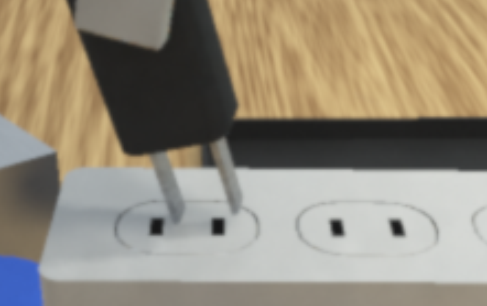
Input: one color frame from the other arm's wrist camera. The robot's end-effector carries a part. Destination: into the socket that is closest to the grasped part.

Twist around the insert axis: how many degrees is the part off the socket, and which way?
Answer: 9.4°, clockwise
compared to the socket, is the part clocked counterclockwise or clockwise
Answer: clockwise
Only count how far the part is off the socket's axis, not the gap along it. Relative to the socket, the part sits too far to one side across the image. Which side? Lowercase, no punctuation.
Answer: right
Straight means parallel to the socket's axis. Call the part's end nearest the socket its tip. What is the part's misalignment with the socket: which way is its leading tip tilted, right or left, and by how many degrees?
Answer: Right, 16.0 degrees
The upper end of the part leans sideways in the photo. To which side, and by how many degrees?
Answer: Left, 16.0°
